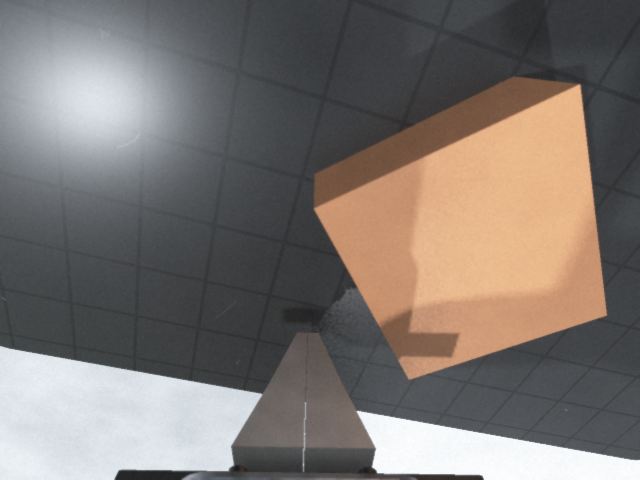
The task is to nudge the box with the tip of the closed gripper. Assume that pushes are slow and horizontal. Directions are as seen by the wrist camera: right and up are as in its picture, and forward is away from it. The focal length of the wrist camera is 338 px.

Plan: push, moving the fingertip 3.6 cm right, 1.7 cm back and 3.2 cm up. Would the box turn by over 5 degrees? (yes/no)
no

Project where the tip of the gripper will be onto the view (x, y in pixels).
(400, 269)
